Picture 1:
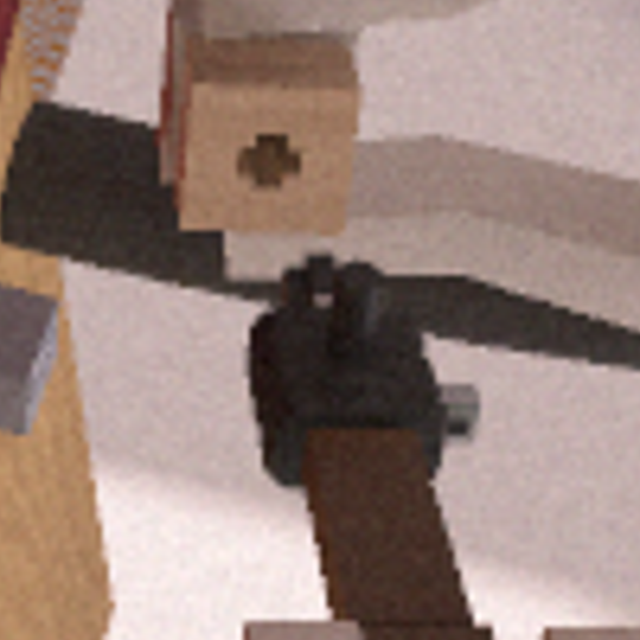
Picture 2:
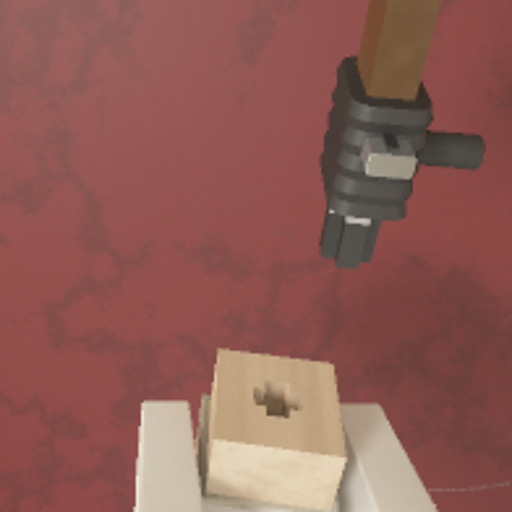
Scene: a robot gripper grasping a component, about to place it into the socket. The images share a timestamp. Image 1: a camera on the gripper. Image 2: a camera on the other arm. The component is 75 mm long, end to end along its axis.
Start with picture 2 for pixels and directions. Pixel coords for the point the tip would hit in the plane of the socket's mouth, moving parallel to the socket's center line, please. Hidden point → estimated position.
(306, 408)
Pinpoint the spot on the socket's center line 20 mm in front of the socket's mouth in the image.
(299, 296)
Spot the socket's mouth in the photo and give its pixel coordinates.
(277, 398)
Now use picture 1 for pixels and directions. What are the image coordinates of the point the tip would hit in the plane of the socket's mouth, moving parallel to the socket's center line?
(283, 128)
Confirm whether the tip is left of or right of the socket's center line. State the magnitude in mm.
right, 2 mm
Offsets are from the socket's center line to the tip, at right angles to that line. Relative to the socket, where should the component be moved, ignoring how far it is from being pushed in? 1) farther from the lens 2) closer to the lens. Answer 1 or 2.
1
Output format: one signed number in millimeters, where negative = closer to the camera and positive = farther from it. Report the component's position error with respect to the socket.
-4
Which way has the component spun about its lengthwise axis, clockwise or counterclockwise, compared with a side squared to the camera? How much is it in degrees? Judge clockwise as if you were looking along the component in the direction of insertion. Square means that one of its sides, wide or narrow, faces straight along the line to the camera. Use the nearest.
Unclear from this view: somewhere between 28.0 degrees clockwise and 3.0 degrees counterclockwise. A closer look or another angle would help.
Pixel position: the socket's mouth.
(269, 161)
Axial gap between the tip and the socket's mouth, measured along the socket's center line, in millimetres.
29 mm
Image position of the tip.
(314, 278)
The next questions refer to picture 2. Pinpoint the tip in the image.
(344, 254)
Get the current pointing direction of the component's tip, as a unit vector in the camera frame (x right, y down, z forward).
[-0.03, 0.84, 0.54]
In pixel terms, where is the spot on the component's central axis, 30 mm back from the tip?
(395, 32)
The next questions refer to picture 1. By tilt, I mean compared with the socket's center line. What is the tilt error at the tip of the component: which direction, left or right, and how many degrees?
Left, 1.6°
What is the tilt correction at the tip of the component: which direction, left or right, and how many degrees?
Right, 1.6°
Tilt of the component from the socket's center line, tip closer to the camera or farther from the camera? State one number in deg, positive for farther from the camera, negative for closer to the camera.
-1.5
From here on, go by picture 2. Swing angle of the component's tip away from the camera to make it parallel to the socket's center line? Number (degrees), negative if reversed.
-2.1
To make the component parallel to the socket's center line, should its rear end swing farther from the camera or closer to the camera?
farther
